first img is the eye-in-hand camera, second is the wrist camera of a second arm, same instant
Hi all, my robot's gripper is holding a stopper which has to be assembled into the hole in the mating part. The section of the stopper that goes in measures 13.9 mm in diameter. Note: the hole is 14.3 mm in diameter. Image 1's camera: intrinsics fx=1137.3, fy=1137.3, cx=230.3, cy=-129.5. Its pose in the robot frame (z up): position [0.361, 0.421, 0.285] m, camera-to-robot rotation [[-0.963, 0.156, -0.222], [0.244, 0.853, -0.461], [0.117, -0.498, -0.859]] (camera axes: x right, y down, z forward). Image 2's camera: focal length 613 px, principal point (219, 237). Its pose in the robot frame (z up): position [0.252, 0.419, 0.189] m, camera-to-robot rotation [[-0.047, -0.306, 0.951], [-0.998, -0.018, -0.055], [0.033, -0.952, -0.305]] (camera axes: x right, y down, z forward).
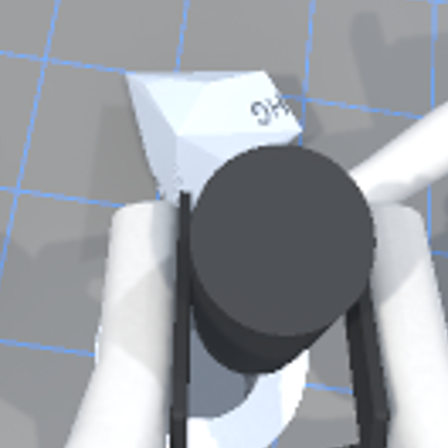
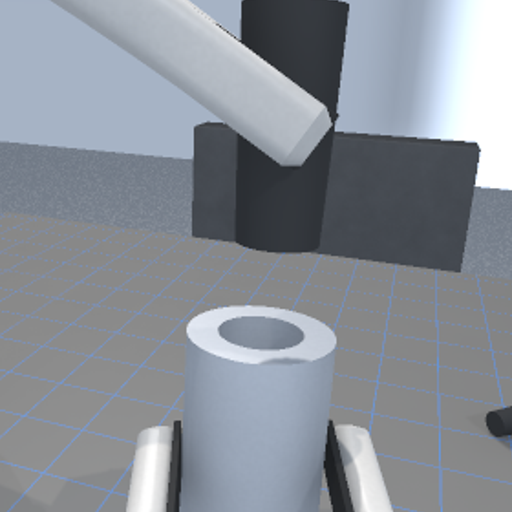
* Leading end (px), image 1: (254, 309)
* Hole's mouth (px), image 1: (201, 351)
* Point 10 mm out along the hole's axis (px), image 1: (204, 338)
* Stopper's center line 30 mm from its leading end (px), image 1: (278, 246)
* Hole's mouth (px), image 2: (261, 332)
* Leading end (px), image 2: (276, 241)
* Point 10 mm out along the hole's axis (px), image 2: (265, 274)
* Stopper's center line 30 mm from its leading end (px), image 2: (292, 33)
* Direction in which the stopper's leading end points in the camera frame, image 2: [-0.05, 0.97, 0.24]
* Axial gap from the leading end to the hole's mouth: 17 mm
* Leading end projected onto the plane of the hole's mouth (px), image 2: (269, 345)
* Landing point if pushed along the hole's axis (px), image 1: (244, 334)
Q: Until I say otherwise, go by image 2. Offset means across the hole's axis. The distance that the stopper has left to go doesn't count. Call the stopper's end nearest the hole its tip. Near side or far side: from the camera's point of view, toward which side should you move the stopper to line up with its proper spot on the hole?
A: Far side
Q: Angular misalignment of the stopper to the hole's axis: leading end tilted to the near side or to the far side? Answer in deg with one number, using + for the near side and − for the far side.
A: 0
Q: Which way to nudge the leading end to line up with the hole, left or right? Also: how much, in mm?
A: Left, 1 mm
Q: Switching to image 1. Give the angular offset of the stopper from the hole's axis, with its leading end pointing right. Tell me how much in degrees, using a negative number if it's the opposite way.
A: 0
